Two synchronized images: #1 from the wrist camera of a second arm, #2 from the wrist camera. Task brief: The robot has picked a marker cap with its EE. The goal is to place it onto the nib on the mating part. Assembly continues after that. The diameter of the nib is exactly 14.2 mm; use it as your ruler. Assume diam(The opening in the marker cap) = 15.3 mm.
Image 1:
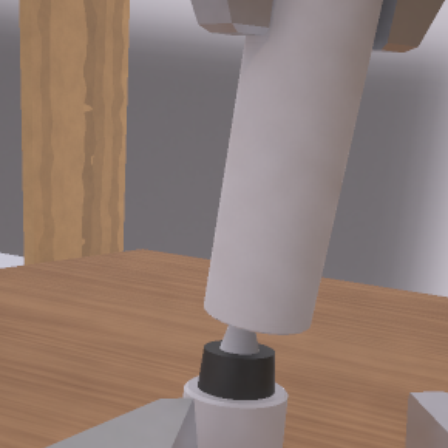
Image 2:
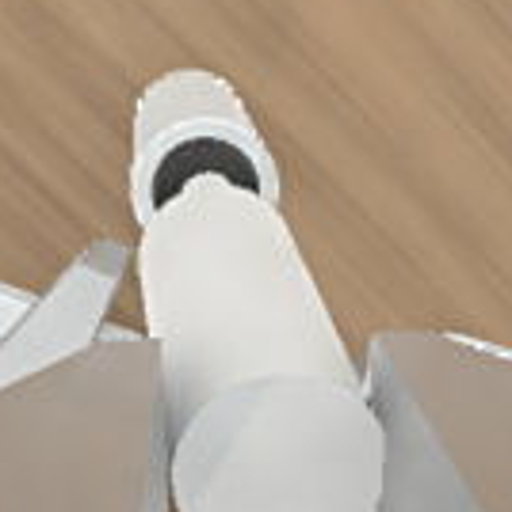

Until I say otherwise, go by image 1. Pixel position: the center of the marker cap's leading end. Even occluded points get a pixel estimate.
x=257, y=315
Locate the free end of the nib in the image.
x=241, y=322
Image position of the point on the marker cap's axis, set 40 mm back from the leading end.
x=306, y=55
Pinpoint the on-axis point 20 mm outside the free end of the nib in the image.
x=251, y=205
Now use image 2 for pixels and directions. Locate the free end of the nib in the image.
x=210, y=209
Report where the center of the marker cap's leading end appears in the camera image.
x=215, y=257
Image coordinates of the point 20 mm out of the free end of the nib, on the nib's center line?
x=219, y=246
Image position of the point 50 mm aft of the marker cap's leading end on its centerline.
x=277, y=457
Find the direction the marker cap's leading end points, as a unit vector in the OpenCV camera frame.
[-0.09, -0.43, 0.90]
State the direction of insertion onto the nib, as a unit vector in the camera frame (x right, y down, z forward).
[-0.04, -0.32, 0.95]
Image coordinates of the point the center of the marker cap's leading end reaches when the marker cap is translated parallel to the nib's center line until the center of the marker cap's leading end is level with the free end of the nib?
x=214, y=252
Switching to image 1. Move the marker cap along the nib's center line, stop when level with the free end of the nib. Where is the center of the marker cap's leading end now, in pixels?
x=255, y=330
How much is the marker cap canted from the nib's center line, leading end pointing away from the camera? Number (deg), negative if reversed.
5
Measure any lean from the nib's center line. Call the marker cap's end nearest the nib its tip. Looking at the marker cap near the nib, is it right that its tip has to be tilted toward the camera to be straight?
Yes
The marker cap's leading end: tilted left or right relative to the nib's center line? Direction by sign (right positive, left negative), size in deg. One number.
-5
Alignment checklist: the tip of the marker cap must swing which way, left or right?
right
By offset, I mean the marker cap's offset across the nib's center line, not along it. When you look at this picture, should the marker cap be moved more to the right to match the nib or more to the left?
left
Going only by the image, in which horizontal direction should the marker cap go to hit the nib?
Leftward
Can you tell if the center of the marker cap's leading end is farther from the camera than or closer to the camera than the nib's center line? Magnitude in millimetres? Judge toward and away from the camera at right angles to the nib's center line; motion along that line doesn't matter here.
closer, 4.8 mm
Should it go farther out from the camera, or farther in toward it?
Farther out from the camera, 4.8 mm.
